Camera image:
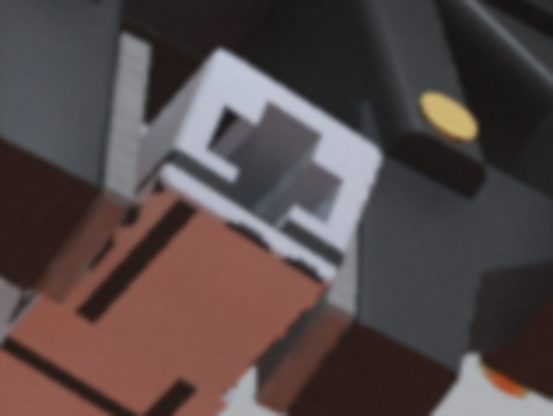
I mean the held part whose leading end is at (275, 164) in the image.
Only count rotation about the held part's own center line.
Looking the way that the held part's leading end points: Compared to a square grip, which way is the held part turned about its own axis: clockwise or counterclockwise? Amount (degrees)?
6° counterclockwise
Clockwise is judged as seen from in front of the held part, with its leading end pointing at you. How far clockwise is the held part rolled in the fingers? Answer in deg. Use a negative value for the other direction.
6
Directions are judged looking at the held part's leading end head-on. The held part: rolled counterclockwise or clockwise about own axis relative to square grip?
clockwise
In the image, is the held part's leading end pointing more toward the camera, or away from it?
toward
